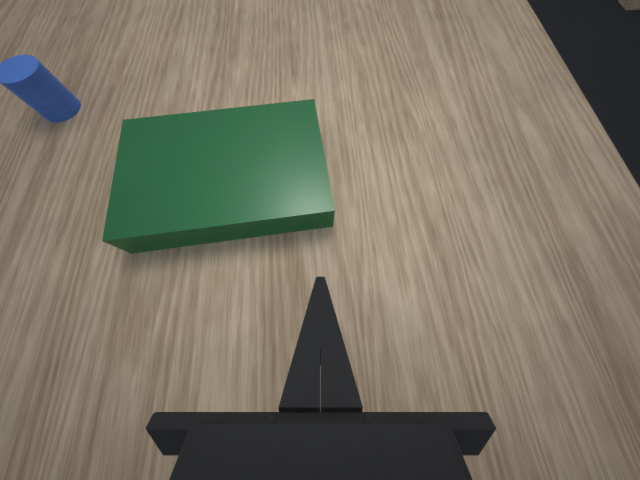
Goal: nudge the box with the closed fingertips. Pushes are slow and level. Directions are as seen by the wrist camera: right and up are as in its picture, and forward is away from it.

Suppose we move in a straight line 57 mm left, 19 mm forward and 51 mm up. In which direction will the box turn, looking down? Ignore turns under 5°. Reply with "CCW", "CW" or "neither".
neither

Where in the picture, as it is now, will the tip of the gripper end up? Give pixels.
[247, 211]

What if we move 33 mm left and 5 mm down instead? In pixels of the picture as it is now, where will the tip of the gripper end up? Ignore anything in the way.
[274, 286]

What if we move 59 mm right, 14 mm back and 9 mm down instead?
[411, 297]
